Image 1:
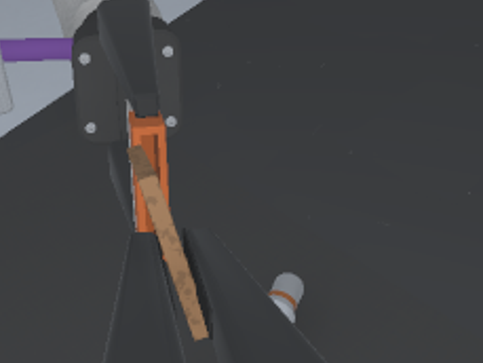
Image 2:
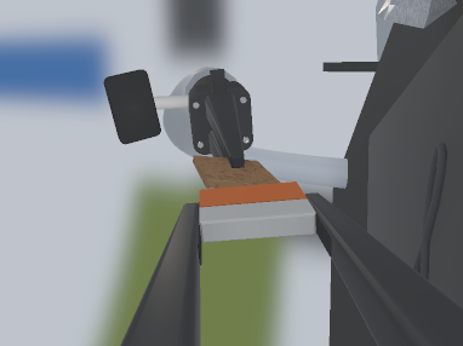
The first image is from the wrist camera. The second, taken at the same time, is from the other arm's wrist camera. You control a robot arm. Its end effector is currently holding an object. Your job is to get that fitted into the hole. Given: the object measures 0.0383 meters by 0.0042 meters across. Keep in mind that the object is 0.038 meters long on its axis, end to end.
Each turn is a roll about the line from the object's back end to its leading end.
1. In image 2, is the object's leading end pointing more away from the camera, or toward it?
Toward
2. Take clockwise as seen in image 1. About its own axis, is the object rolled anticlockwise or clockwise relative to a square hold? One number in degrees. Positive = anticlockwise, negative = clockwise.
+15
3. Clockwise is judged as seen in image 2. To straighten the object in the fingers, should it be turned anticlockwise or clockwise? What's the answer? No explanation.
Anticlockwise
